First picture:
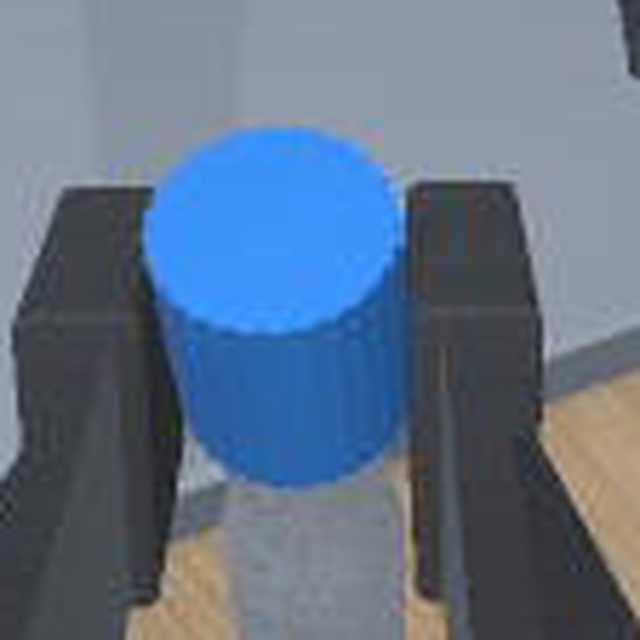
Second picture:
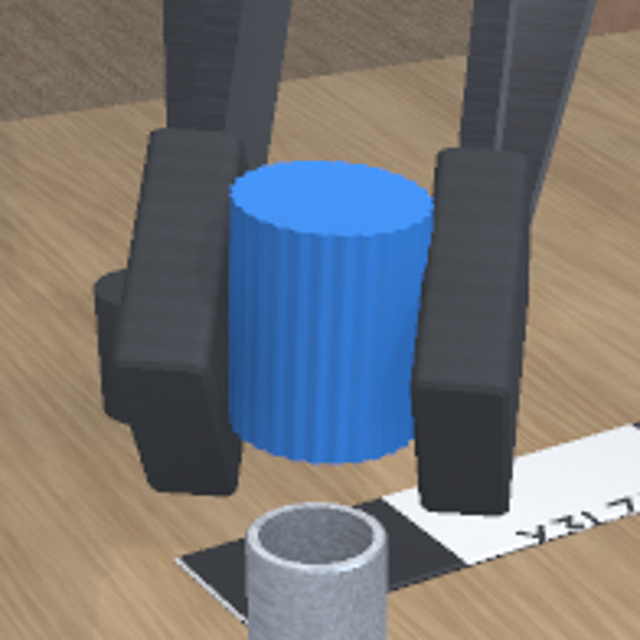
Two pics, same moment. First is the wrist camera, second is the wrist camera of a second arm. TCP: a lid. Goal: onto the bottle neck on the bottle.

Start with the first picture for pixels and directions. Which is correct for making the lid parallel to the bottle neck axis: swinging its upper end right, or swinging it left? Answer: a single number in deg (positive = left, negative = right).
-3
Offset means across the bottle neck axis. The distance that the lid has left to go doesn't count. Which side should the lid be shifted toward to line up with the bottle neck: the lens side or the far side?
the far side
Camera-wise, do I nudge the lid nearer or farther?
farther
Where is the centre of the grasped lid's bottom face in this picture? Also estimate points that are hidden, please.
(298, 388)
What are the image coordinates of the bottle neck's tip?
(303, 389)
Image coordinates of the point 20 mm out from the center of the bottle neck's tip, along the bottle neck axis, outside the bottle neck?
(293, 255)
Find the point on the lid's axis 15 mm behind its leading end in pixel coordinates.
(280, 283)
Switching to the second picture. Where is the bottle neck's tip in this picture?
(316, 535)
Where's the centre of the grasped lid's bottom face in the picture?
(323, 419)
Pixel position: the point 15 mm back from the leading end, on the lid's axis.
(329, 272)
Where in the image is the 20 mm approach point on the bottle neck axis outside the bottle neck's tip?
(313, 343)
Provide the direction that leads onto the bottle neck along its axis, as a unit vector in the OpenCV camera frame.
[-0.04, 0.79, 0.61]
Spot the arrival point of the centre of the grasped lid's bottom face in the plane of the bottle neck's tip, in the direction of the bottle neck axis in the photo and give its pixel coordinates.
(324, 507)
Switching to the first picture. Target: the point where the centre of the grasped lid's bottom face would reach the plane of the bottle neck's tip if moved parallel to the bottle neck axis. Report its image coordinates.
(302, 447)
